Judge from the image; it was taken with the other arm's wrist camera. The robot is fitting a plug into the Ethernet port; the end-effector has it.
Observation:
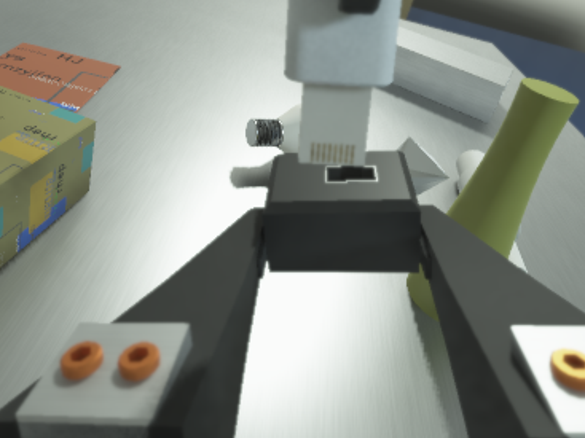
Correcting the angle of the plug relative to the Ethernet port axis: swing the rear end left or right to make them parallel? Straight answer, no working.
left
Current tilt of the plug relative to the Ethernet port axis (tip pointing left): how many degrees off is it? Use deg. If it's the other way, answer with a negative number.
7
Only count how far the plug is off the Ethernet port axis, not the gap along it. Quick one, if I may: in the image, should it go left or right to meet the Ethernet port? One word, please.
right
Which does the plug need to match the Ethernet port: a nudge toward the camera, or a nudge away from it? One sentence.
It needs a nudge away from the camera.
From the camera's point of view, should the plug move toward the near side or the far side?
Toward the far side.
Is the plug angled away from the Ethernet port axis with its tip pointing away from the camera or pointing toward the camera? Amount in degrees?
toward, 8°
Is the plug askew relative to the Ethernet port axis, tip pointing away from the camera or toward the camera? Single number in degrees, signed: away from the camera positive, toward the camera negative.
-8
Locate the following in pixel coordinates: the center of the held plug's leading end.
(330, 158)
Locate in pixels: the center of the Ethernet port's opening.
(350, 173)
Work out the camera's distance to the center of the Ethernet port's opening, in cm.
12.7 cm
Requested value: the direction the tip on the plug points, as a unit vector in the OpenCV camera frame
[-0.05, 0.97, 0.25]
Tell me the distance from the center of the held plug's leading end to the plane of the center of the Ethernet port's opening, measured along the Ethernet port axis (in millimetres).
20.2 mm
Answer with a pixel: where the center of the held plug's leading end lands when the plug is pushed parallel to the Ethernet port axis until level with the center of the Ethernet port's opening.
(334, 248)
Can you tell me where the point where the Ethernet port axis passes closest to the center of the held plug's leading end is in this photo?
(348, 98)
